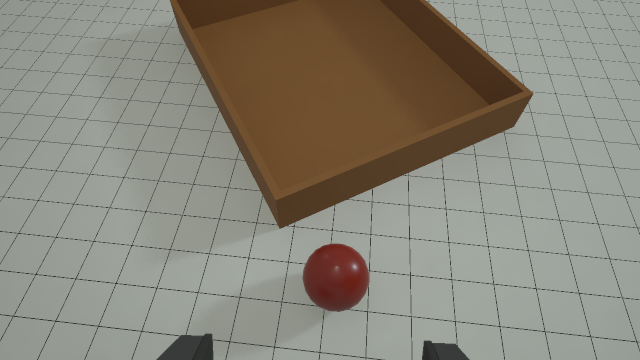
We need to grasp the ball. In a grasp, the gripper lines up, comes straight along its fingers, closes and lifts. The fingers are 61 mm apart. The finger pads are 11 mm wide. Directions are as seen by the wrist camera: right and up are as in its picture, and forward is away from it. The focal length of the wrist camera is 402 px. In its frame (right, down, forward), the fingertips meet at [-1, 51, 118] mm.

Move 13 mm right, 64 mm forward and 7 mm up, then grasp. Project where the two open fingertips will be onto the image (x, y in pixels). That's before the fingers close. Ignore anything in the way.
[279, 274] and [414, 278]

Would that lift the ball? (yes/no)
yes

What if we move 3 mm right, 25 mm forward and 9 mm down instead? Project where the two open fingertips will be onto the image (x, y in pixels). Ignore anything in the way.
[240, 345] and [411, 351]

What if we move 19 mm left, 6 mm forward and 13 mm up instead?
[155, 299] and [353, 305]

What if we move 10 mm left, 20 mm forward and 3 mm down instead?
[201, 333] and [378, 339]

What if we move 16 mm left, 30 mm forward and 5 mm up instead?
[192, 300] and [358, 305]
